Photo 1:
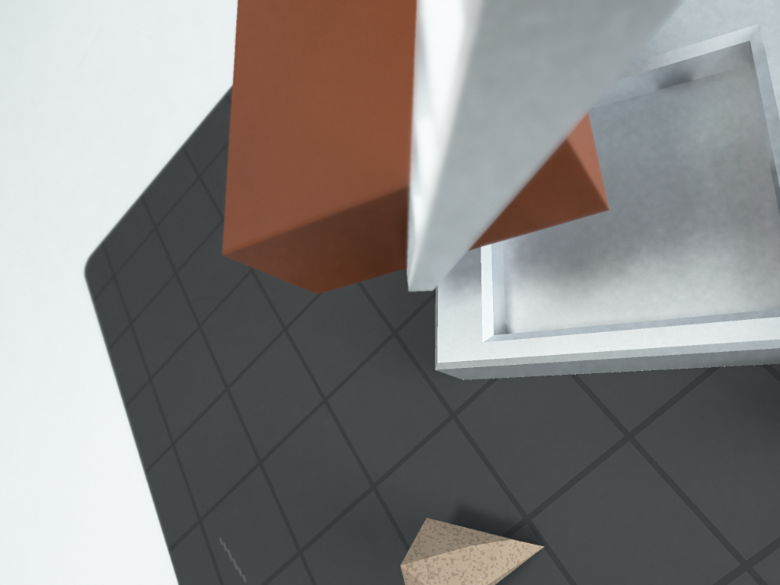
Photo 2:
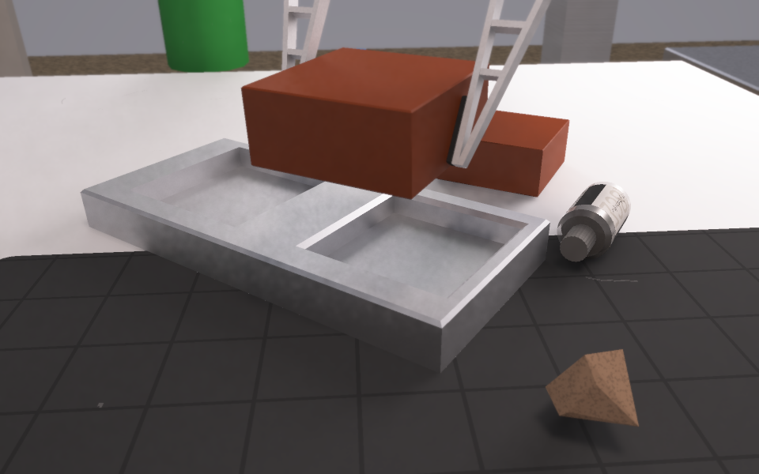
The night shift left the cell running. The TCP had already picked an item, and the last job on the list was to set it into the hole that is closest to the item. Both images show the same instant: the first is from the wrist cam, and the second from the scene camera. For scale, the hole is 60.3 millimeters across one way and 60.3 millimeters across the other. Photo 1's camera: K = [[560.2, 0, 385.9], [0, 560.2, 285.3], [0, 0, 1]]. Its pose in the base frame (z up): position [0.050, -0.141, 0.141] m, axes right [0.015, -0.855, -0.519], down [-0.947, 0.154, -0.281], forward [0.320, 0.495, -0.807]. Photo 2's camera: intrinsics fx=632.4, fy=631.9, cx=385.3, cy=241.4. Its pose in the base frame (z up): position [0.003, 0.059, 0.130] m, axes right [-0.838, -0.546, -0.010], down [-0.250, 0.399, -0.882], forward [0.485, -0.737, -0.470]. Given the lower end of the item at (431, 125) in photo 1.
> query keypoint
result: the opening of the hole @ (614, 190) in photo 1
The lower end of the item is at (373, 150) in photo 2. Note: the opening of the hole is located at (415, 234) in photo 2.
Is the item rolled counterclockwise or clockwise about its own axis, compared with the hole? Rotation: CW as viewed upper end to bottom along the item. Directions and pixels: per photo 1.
counterclockwise
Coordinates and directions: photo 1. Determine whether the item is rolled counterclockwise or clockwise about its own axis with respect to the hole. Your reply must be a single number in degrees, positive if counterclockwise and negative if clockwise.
6
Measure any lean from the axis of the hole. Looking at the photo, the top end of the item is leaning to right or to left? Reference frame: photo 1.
left
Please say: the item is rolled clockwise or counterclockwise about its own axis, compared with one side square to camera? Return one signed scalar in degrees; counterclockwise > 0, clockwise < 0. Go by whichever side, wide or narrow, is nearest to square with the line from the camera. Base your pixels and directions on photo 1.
-30
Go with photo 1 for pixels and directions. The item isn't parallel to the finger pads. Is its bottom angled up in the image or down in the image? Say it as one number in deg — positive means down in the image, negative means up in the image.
0
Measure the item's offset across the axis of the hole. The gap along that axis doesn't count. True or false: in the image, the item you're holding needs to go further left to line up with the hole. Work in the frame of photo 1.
False
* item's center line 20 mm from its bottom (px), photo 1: (372, 63)
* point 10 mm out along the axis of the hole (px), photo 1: (605, 171)
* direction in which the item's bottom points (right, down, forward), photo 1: [0.54, 0.27, 0.80]
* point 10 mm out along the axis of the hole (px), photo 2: (416, 210)
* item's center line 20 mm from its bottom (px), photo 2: (371, 89)
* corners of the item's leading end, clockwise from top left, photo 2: (251, 166), (346, 114), (485, 136), (411, 200)
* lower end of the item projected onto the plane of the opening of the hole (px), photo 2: (375, 261)
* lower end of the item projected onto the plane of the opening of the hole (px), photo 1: (506, 210)
